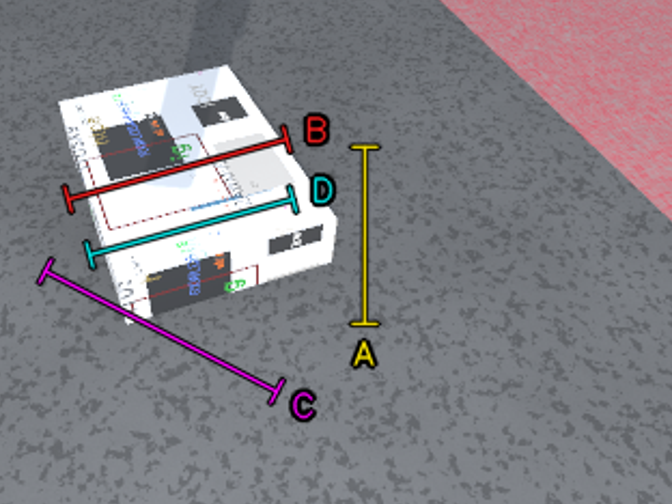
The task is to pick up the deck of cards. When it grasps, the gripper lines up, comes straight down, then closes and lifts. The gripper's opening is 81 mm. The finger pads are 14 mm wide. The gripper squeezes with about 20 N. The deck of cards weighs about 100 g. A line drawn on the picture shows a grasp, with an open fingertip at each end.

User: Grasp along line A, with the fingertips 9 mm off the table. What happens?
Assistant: The fingers miss it, and close on air.
